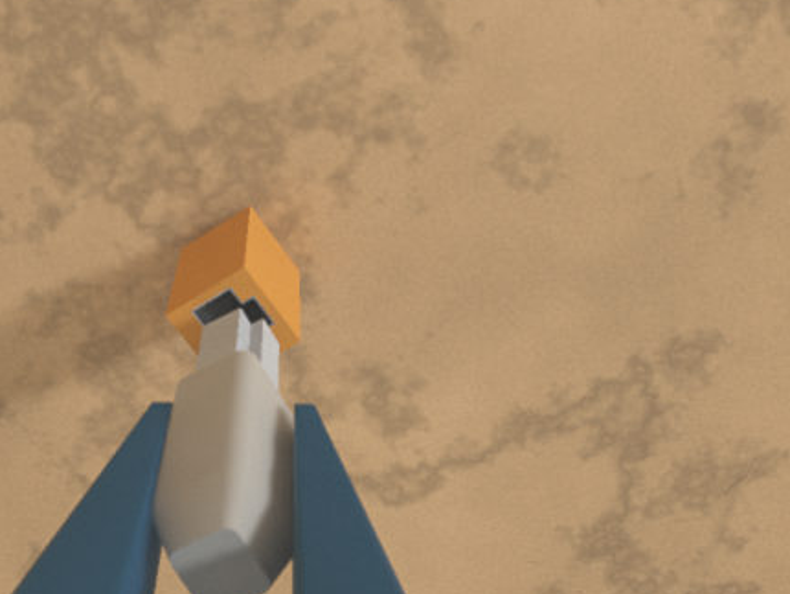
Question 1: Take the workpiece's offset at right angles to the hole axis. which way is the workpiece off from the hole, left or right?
right

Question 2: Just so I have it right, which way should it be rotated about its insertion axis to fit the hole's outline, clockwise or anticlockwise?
Anticlockwise

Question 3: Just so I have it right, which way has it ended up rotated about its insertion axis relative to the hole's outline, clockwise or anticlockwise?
Clockwise

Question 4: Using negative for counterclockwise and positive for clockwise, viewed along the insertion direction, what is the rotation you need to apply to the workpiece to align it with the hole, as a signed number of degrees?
-5°

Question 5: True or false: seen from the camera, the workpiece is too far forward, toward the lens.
False

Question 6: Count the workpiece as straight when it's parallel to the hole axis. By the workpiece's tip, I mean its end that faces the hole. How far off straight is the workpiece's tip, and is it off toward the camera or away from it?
2°, away from the camera

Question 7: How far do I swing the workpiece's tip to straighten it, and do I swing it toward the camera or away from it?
2°, toward the camera
